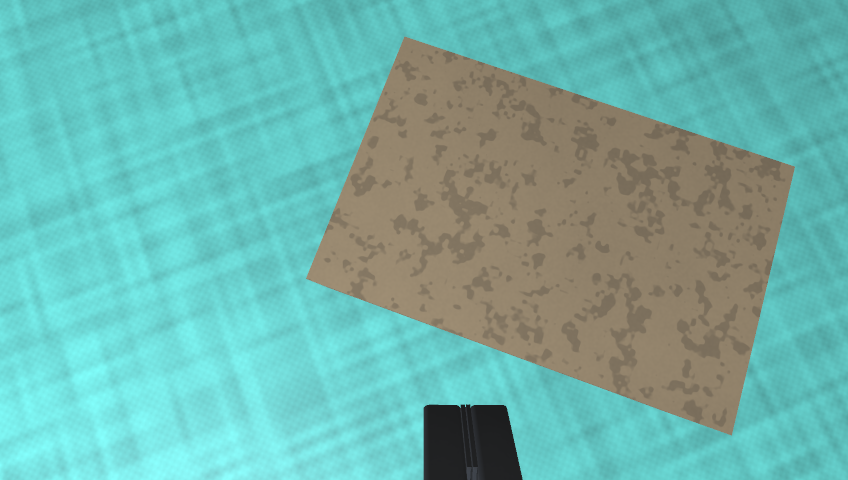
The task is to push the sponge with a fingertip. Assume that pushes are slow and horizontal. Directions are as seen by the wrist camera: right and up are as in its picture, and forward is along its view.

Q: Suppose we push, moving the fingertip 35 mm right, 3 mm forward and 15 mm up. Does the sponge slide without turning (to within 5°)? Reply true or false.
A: false

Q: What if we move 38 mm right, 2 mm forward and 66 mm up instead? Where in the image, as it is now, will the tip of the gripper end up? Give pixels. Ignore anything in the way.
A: [621, 145]

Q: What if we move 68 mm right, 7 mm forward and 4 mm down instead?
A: [731, 427]
